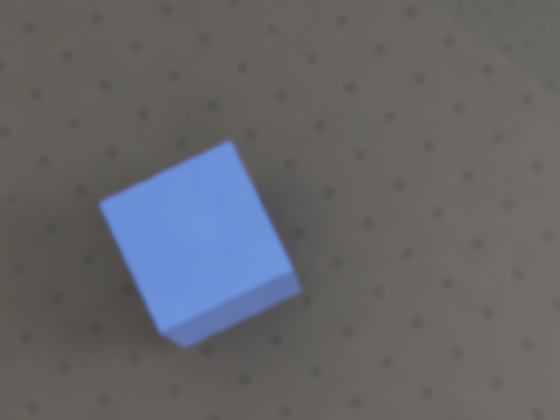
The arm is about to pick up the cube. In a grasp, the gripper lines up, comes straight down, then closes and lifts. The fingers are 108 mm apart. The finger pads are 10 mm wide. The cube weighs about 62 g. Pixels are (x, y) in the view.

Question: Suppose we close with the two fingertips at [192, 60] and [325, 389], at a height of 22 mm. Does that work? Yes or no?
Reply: Yes
